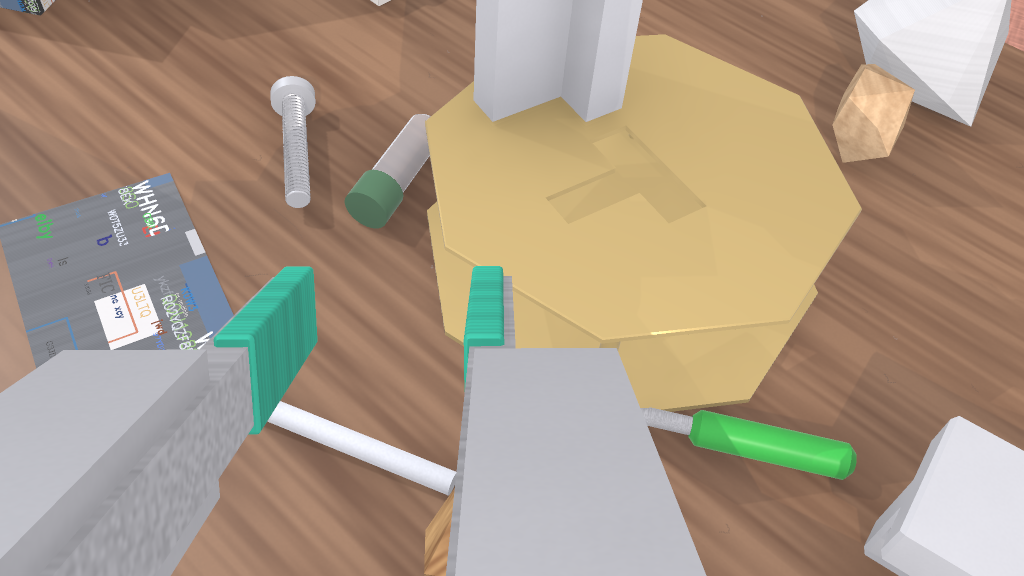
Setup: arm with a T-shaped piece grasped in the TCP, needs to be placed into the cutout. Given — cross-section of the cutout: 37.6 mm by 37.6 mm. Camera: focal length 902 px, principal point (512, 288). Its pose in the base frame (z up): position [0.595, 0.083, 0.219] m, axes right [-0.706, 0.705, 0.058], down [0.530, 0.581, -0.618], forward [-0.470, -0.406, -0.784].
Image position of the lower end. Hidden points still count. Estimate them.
(535, 94)
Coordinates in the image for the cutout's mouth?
(612, 186)
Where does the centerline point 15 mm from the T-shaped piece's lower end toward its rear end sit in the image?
(539, 54)
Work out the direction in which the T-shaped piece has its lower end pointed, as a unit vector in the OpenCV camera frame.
[-0.06, 0.62, 0.78]
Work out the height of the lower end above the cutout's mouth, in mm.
0
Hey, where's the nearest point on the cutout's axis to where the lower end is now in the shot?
(612, 186)
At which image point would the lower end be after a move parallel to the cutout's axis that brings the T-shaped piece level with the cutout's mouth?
(535, 95)
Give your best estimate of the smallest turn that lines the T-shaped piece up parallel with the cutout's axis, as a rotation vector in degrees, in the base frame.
[0, 0, 0]
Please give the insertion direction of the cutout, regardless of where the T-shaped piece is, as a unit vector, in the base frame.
[0.00, 0.00, -1.00]
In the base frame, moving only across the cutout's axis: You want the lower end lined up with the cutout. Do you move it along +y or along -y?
+y
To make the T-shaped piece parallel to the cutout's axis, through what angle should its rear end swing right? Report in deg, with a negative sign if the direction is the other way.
0
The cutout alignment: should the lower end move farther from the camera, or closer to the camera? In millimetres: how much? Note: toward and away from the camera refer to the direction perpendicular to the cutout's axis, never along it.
34 mm closer
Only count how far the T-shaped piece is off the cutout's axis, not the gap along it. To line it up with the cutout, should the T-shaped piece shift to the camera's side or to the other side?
the camera's side
